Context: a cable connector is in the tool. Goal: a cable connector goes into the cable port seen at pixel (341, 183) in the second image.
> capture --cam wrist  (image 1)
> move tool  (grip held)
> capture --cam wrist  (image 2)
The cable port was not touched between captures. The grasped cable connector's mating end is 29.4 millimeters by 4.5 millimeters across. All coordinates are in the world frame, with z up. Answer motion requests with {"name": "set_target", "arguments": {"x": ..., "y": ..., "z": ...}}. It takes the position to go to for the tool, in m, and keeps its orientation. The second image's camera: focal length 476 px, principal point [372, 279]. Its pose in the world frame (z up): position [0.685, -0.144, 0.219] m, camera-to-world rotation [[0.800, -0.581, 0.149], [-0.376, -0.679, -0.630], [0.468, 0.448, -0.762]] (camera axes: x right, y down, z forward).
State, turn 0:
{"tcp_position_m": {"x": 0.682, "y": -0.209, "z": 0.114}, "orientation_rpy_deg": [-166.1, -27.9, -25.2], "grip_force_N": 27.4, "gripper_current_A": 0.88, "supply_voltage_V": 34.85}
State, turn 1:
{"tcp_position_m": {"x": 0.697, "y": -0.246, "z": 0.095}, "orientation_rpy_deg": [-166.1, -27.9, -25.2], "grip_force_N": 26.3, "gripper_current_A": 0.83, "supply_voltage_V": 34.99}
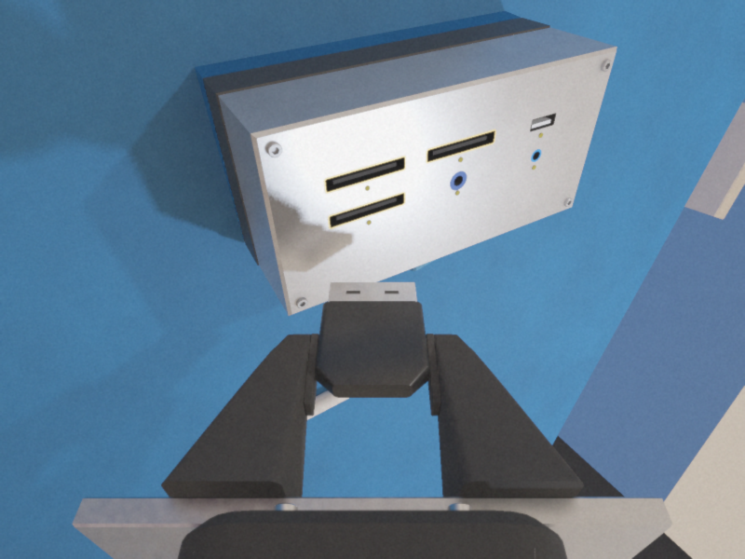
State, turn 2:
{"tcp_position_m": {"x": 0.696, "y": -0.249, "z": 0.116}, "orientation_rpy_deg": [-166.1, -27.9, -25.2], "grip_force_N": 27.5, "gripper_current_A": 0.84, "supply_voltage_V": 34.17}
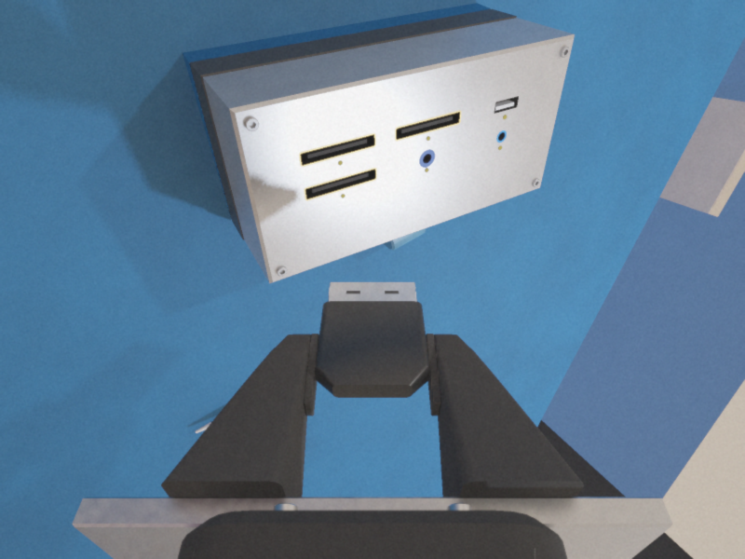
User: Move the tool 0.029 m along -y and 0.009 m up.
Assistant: {"name": "set_target", "arguments": {"x": 0.696, "y": -0.278, "z": 0.125}}

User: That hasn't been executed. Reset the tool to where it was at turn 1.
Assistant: {"name": "set_target", "arguments": {"x": 0.697, "y": -0.246, "z": 0.095}}
